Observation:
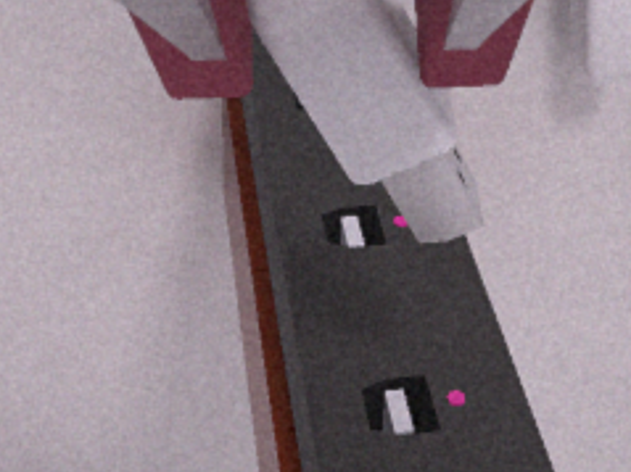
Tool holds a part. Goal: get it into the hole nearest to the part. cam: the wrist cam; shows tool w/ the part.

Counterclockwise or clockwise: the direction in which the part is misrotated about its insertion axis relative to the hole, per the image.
clockwise
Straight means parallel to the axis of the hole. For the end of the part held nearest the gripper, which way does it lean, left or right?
left
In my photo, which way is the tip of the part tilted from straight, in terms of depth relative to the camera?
Away from the camera
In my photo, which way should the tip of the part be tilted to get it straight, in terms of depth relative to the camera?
Toward the camera
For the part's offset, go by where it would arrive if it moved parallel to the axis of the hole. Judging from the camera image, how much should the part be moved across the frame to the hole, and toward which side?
4 mm toward the left
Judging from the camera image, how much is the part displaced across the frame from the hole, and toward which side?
4 mm toward the right
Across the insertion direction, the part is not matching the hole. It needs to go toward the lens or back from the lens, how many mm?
Toward the lens, 3 mm.
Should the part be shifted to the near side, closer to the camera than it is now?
Yes
